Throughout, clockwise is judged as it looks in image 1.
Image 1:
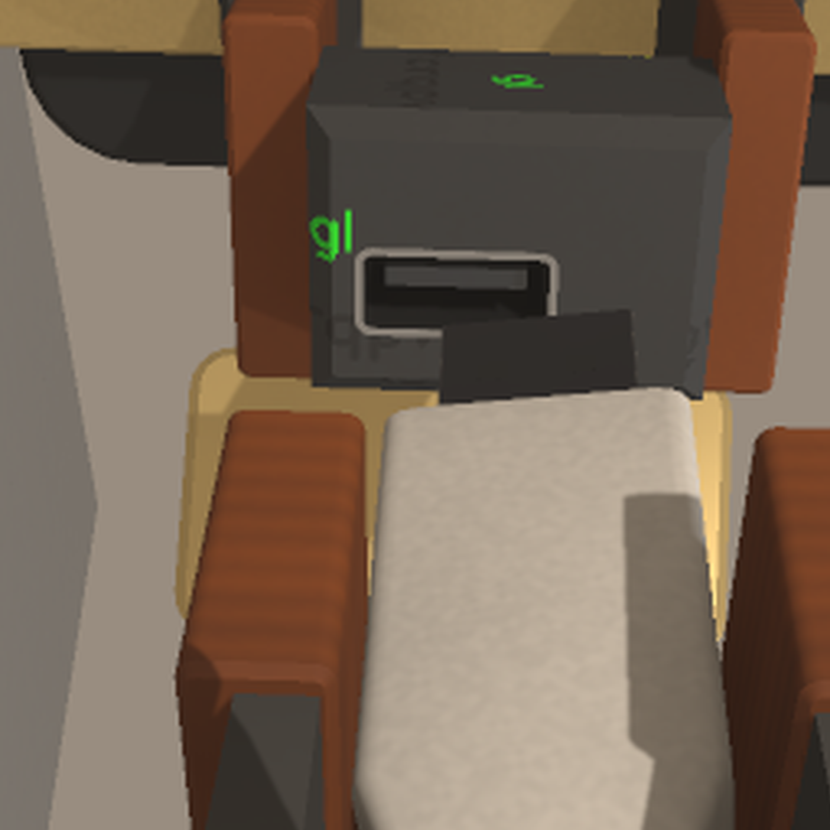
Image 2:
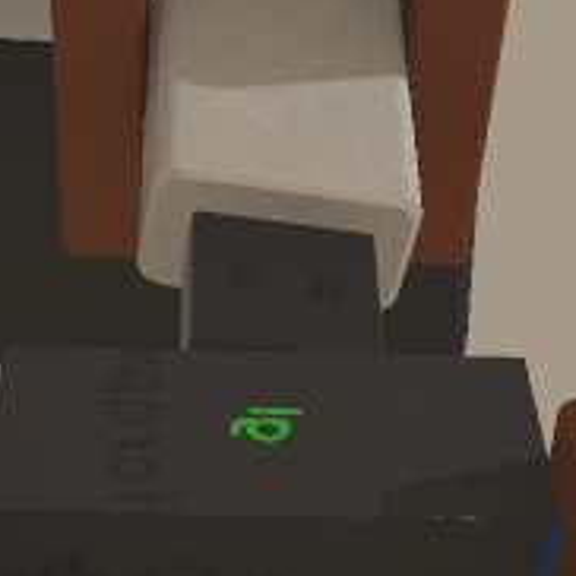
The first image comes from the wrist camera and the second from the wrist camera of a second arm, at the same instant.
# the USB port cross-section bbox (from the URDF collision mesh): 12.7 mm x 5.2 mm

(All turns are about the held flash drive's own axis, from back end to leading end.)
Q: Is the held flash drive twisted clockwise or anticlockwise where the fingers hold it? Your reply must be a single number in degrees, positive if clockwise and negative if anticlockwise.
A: -8
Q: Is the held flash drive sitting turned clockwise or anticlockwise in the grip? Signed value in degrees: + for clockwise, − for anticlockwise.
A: -8
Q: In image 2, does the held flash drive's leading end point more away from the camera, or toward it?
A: toward
